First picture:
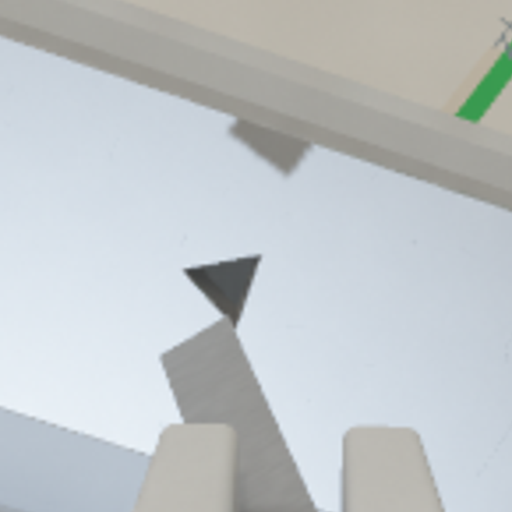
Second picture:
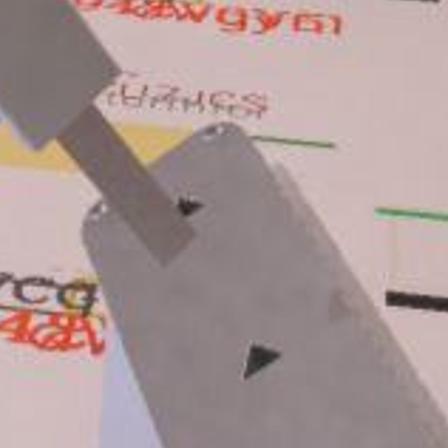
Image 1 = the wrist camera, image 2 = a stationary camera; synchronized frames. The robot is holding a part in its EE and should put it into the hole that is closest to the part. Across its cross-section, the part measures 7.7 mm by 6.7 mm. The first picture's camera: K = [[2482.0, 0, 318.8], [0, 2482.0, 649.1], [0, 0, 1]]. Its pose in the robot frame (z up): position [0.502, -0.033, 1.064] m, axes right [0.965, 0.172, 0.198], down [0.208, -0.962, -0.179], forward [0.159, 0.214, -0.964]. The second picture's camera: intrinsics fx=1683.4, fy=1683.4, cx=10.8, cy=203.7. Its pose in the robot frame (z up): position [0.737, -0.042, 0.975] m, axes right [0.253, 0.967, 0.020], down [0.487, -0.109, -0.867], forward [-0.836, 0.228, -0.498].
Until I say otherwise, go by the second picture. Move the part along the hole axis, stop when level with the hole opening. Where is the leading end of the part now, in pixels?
(258, 352)
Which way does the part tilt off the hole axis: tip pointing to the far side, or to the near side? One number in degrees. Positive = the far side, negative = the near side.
10
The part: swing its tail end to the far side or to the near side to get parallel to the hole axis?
far side
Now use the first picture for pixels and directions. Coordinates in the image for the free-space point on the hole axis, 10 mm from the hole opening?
(223, 311)
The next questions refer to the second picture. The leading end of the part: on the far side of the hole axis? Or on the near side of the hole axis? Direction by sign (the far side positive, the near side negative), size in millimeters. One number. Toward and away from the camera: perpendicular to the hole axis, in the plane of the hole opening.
1.4
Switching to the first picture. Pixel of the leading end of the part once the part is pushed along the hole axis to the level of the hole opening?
(214, 276)
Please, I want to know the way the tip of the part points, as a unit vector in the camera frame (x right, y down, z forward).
[-0.18, -0.44, 0.88]
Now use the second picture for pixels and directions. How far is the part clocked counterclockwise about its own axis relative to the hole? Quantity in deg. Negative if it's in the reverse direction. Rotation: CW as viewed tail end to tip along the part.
18
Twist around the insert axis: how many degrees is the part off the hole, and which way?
18°, counterclockwise
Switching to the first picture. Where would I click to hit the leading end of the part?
(204, 353)
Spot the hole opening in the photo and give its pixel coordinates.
(226, 284)
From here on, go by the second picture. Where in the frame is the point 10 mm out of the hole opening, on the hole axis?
(228, 321)
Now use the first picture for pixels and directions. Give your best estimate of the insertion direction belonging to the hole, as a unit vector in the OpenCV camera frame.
[-0.01, -0.41, 0.91]
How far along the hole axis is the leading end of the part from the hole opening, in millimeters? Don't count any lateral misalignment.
27.4 mm
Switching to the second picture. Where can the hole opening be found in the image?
(258, 359)
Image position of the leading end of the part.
(173, 245)
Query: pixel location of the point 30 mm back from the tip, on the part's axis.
(80, 132)
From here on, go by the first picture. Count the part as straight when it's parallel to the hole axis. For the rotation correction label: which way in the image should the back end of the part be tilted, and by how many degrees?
Left, 10°
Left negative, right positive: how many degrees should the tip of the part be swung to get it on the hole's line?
10°
